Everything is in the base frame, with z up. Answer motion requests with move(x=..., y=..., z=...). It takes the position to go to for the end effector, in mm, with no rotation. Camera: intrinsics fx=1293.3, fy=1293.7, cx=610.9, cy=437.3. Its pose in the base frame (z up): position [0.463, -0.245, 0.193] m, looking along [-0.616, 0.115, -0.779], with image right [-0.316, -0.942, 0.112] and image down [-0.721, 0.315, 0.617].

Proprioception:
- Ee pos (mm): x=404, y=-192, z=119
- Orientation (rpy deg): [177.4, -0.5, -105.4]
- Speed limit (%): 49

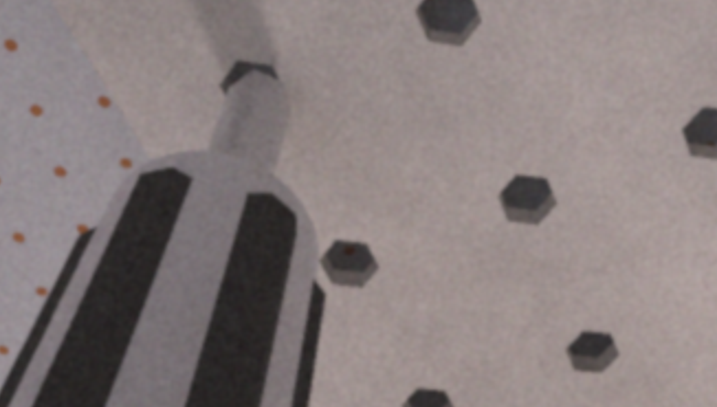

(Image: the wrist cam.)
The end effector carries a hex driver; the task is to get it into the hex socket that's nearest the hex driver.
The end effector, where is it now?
x=404, y=-192, z=119
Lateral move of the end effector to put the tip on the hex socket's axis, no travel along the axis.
move(x=404, y=-191, z=119)
